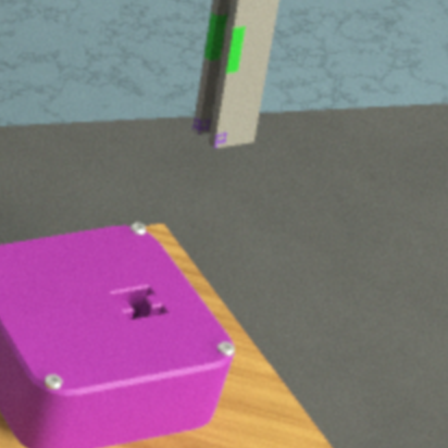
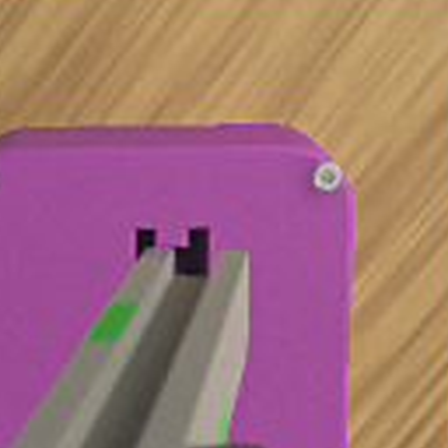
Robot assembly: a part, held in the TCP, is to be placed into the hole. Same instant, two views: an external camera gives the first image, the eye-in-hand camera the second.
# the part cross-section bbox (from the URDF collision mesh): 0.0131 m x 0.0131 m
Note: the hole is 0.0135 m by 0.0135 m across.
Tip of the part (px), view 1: [222, 136]
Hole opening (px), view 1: [139, 302]
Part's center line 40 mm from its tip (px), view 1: [244, 7]
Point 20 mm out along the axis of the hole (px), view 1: [151, 254]
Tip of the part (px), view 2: [196, 299]
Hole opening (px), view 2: [170, 265]
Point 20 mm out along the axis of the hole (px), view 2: [174, 296]
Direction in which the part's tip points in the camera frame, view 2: [0.17, -0.23, 0.96]
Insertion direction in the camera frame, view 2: [0.00, -0.23, 0.97]
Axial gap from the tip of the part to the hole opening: 64 mm
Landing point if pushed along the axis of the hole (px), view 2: [178, 198]
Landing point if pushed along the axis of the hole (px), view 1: [175, 298]

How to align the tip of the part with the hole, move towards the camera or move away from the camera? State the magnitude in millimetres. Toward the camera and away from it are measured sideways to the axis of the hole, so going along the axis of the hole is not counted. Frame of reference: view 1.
Towards, 6 mm

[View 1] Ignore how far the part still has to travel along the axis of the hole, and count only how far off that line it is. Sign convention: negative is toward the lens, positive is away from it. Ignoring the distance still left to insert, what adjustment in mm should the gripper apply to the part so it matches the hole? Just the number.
-6

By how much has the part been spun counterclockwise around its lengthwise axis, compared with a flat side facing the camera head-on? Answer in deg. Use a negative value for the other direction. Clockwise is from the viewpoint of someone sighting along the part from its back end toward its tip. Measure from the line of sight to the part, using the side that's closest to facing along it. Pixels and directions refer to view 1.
34

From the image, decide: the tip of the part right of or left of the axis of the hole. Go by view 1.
Right

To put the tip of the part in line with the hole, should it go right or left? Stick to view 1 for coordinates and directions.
Left

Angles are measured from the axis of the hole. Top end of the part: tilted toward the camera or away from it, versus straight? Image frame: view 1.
Away

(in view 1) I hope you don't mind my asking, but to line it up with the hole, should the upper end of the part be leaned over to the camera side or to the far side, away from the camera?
Camera side

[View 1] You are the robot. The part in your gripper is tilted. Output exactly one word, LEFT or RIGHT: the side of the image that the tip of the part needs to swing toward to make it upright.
LEFT

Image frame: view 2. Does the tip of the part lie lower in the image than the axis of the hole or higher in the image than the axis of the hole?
Higher

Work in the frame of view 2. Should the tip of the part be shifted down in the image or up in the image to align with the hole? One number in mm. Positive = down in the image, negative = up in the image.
13
